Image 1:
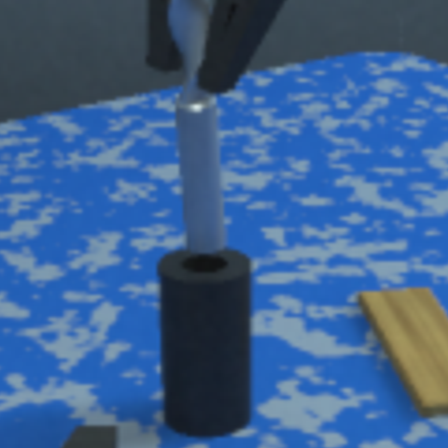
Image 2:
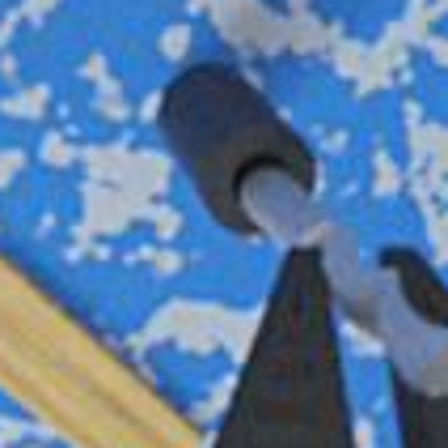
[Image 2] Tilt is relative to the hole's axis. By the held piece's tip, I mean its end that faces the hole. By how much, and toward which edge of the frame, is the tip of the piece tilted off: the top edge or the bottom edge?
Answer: 7.3° toward the bottom edge
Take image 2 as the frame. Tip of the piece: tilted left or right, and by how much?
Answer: Right by 1.5°
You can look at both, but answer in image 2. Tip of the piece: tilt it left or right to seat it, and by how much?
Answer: Left by 1.5°
